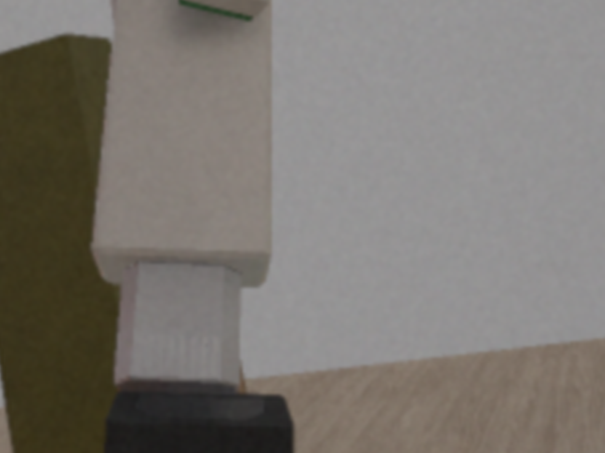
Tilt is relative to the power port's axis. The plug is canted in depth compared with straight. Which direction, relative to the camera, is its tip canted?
Toward the camera
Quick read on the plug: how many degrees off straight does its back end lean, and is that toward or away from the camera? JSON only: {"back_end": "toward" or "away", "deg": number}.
{"back_end": "away", "deg": 21}
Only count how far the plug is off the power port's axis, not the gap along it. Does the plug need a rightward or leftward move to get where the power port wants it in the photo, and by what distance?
Rightward, 2.4 mm
